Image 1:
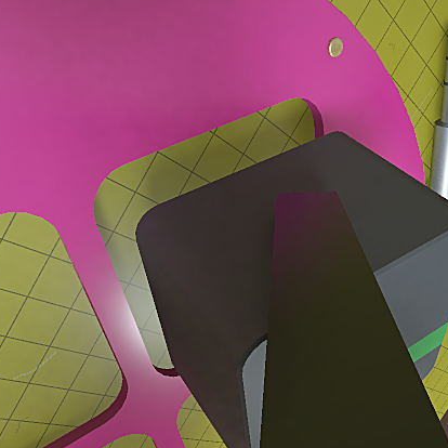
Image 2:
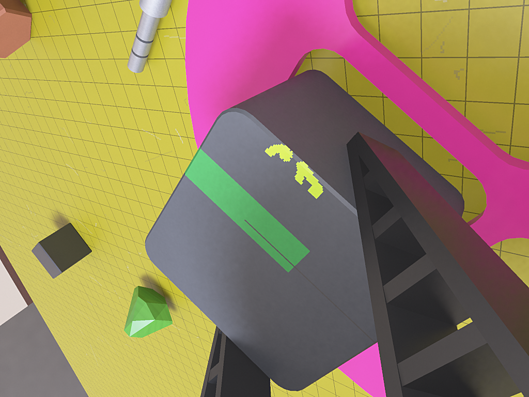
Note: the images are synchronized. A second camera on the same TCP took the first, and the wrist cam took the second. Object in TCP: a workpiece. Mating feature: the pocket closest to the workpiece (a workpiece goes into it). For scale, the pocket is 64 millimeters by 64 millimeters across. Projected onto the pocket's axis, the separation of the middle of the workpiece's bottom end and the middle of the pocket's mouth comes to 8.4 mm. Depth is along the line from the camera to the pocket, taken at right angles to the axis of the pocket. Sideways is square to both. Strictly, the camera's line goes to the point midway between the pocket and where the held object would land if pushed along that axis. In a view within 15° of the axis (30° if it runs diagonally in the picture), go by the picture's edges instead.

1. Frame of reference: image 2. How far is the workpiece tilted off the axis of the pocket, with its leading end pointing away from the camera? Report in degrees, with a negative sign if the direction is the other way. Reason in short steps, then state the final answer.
Leading end at (328, 196)
30 mm back along its center line: (282, 247)
If it were straight, that would be at (269, 255)
The difference has a component of 13.9 px towards the camera
At about 2.37 px/mm, that's 13.9 / 2.37 = 5.9 mm
Its rear end leans asin(5.9 / 30) = 11° that way, so its leading end points away from the camera
So: +11
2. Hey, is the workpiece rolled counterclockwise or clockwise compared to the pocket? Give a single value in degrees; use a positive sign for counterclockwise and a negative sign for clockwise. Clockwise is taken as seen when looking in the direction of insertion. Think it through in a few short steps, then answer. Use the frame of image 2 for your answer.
Across its leading end, its midline runs from (260, 134) to (398, 261)
Matched to the pocket, that would run from (260, 134) to (398, 261)
So it's rolled about 0°
So: 0
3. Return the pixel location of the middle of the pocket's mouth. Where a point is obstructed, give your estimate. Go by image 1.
(237, 245)
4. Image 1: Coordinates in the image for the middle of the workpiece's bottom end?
(255, 258)
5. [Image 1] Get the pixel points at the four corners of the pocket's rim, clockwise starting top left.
(79, 182), (320, 87), (336, 285), (162, 389)
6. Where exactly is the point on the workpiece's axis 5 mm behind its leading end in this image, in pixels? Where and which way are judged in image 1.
(266, 269)
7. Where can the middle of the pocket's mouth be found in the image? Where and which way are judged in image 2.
(342, 183)
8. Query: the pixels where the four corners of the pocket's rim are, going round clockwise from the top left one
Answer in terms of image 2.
(315, 32), (505, 202), (361, 295), (233, 170)
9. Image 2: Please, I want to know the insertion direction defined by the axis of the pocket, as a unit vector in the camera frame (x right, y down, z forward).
[0.59, -0.50, 0.63]
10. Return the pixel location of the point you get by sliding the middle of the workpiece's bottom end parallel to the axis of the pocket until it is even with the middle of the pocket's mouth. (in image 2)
(341, 183)
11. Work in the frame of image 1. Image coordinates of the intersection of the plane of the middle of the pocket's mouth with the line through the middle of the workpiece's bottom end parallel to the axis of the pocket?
(237, 245)
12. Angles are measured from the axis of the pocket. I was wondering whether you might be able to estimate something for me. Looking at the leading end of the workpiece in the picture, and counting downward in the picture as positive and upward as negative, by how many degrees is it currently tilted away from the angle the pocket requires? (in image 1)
-8°
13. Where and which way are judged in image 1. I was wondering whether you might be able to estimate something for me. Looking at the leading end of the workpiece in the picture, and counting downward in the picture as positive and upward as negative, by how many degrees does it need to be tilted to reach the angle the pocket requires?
+8°
